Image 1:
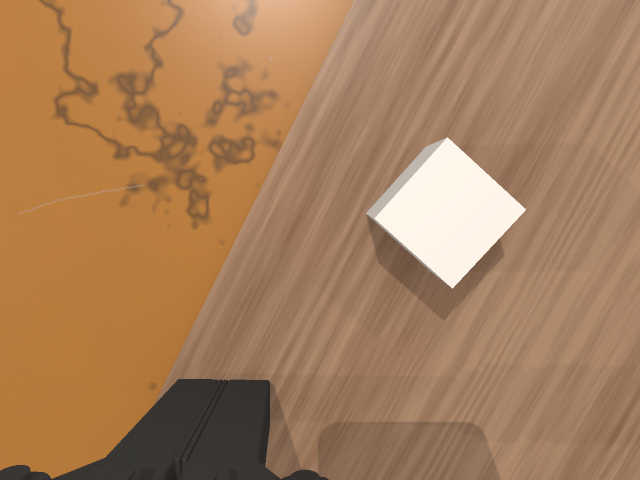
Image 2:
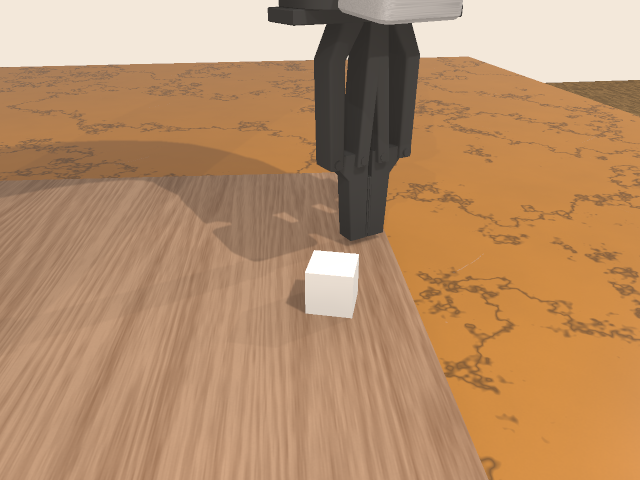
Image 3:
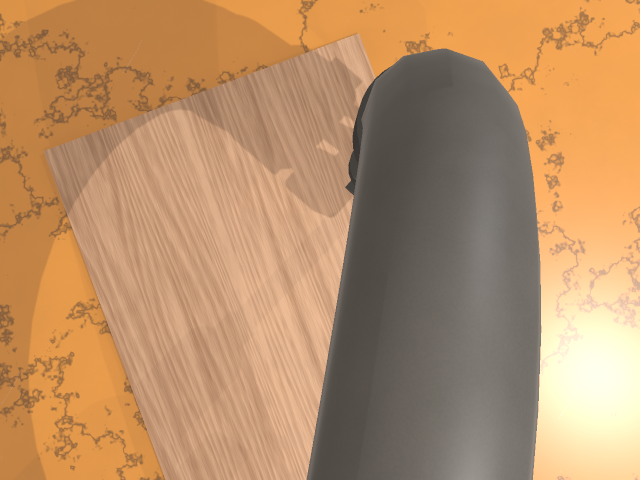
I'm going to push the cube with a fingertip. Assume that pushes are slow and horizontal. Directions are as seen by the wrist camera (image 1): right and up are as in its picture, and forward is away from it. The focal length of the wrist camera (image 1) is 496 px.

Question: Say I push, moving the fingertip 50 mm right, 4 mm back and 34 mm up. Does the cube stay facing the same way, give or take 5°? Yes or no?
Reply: No

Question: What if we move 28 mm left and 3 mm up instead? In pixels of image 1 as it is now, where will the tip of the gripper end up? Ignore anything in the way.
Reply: (106, 389)
